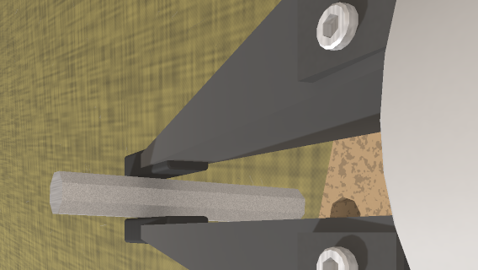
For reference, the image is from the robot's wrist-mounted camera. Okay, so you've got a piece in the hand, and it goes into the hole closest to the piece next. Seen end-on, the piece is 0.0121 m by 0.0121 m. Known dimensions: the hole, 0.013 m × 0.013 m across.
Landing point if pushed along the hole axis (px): (348, 200)
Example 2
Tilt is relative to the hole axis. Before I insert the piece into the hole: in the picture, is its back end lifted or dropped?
Lifted
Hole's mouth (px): (344, 215)
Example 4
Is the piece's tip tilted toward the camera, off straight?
Yes.
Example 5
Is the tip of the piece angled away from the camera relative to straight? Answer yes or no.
no
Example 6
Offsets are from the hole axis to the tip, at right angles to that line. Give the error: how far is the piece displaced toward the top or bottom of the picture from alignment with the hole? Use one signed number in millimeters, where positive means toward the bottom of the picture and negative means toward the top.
-5.3 mm
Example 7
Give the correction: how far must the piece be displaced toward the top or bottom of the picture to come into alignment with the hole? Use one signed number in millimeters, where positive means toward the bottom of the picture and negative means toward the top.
+5.3 mm
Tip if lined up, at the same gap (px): (288, 222)
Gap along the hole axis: 27.1 mm
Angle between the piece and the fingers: 87 degrees
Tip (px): (292, 206)
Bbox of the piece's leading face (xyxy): [280, 189, 304, 224]
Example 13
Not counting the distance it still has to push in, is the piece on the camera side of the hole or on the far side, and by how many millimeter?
On the camera side, 2.5 mm.
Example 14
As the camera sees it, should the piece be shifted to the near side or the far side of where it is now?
the far side
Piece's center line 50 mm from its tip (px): (165, 199)
